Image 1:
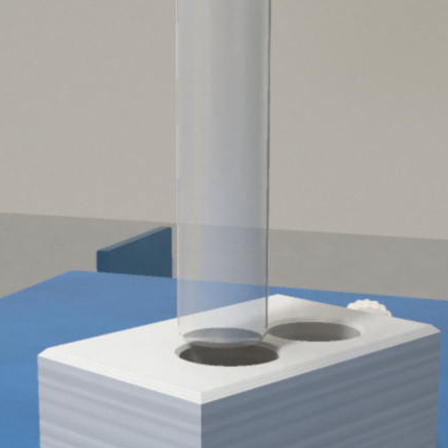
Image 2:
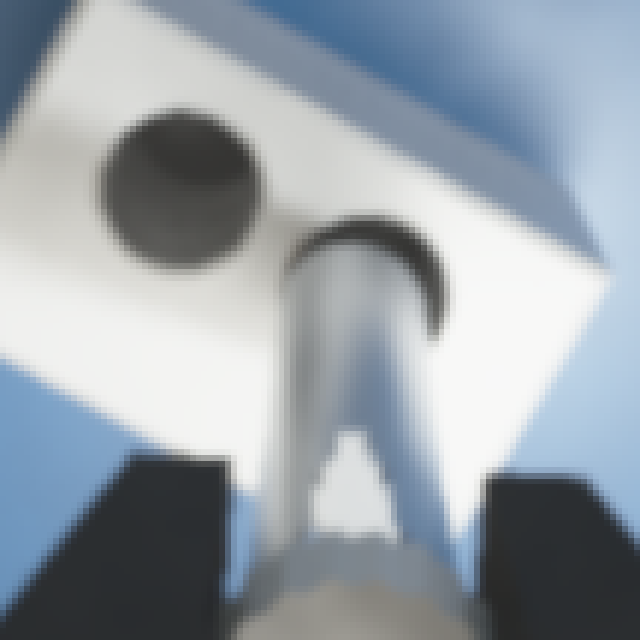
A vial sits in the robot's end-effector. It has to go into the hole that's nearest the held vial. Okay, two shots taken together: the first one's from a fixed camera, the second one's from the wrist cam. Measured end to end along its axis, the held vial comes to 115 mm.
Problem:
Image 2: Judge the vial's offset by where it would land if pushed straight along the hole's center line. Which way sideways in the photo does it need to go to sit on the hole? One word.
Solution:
right
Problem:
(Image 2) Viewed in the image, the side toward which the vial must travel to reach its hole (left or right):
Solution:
Right
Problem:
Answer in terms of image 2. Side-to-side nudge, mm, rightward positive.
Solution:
1.7 mm
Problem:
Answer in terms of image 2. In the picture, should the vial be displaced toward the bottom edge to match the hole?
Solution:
No
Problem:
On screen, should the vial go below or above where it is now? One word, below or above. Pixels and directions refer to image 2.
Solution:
above
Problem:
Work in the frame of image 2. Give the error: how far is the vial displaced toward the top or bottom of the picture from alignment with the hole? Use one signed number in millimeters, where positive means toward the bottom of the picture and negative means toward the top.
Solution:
+1.5 mm
